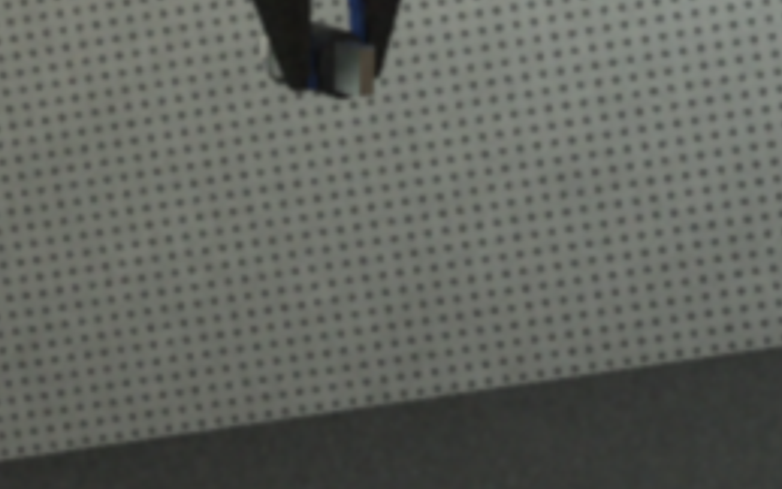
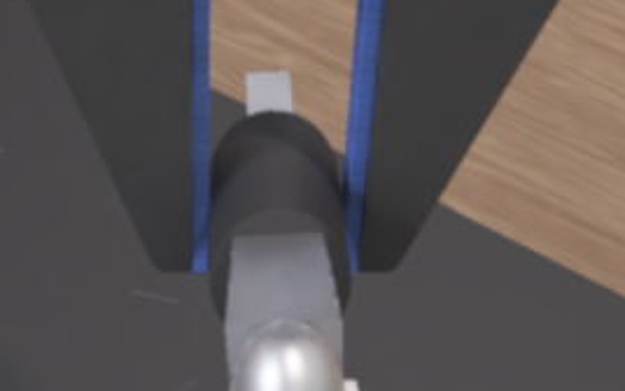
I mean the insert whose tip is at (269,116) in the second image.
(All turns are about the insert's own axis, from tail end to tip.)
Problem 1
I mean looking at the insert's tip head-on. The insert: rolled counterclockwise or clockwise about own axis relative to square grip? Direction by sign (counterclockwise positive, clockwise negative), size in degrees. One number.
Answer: -4
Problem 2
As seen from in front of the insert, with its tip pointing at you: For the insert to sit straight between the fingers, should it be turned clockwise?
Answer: No
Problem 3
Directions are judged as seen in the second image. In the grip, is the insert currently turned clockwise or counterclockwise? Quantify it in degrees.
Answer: Counterclockwise, 4°
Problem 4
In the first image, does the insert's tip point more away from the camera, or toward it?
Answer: Toward
